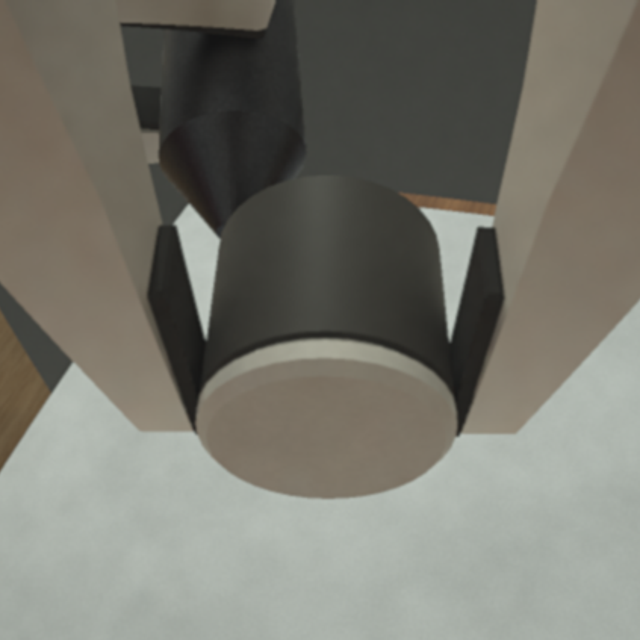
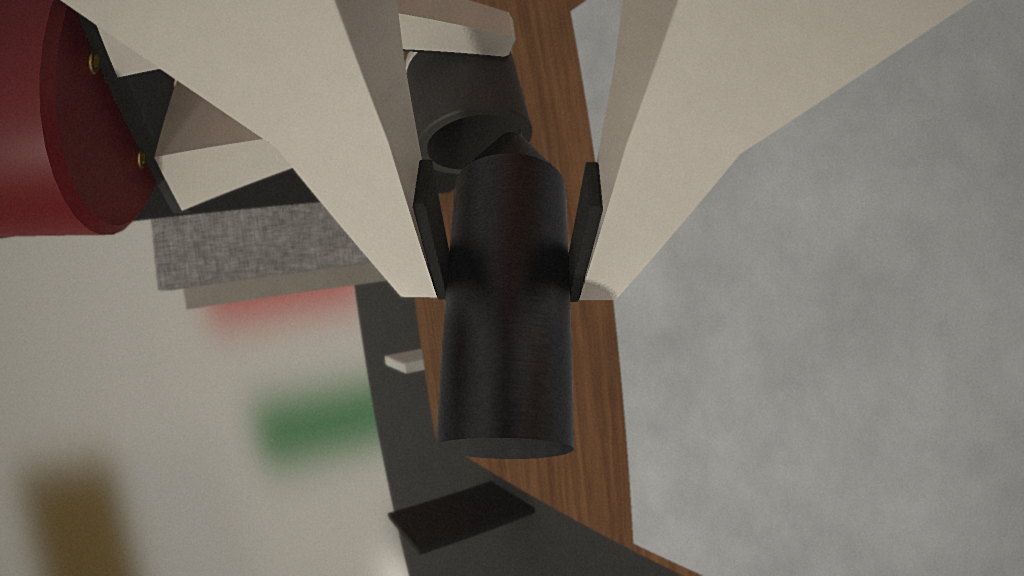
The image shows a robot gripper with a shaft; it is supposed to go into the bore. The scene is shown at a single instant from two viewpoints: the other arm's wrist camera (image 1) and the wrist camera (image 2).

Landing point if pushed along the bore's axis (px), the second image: (504, 110)
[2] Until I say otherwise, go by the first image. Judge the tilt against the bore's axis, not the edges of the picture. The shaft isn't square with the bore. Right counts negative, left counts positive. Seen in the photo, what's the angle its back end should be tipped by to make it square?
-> -7°
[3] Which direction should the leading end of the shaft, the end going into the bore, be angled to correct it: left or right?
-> left
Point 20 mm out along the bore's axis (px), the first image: (331, 146)
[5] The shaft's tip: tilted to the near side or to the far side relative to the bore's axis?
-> Far side
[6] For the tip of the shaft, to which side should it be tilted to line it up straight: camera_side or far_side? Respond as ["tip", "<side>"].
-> ["tip", "camera_side"]
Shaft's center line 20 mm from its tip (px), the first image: (231, 107)
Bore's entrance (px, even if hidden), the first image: (329, 256)
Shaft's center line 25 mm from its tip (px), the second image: (508, 257)
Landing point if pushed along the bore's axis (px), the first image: (229, 275)
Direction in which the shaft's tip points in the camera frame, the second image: [0.02, -0.90, 0.44]
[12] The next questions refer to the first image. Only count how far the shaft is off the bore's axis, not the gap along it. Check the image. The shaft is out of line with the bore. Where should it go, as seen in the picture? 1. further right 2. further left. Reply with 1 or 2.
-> 1
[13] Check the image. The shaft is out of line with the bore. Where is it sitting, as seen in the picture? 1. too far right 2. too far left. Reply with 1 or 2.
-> 2
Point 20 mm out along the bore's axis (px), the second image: (491, 230)
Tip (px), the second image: (511, 140)
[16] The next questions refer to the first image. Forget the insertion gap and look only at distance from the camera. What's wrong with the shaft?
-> Too far from the camera.
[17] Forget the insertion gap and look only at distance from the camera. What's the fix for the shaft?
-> Move it toward the camera.
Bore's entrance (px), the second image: (474, 144)
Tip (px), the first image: (234, 232)
